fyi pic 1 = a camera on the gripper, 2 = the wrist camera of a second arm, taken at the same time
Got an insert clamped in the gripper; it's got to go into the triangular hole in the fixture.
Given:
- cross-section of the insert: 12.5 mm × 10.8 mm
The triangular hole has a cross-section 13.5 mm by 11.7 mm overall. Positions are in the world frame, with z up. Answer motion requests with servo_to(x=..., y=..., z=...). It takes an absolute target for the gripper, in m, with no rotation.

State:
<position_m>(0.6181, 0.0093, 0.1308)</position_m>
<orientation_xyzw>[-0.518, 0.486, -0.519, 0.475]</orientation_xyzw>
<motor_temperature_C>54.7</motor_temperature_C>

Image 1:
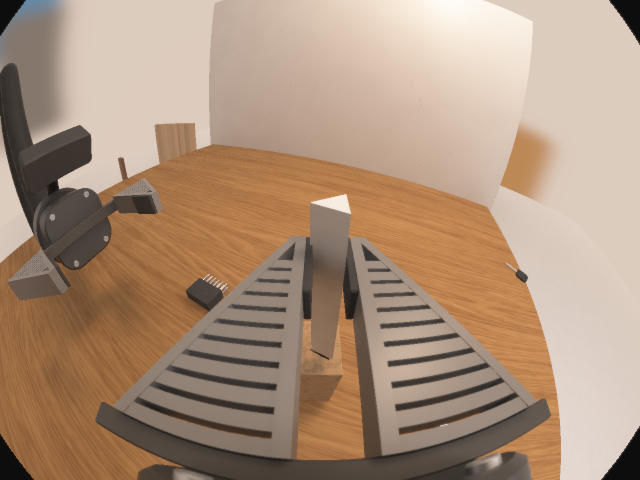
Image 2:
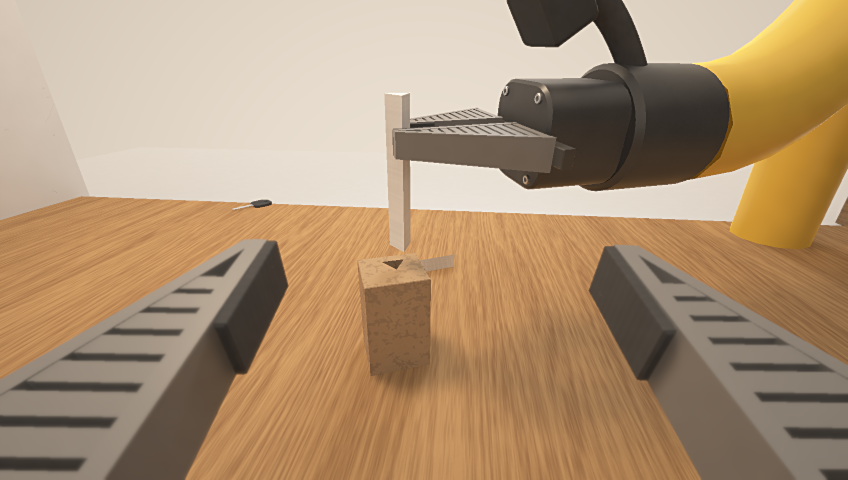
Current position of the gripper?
(0.6181, 0.0093, 0.1308)
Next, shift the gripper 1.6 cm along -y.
servo_to(x=0.6181, y=-0.0067, z=0.1308)
